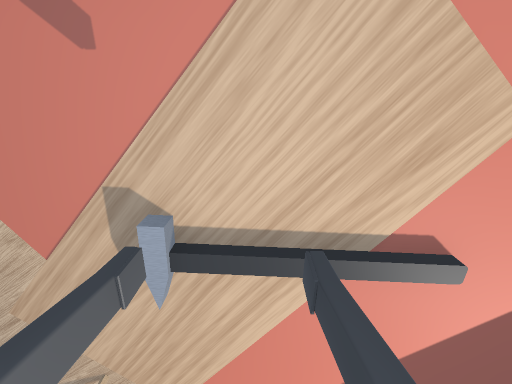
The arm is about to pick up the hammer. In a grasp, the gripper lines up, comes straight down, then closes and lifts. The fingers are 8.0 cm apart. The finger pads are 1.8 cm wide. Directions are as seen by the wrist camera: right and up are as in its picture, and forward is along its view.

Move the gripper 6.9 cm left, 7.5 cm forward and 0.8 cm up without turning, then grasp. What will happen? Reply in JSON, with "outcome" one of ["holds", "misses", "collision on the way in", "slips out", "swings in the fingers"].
{"outcome": "holds"}
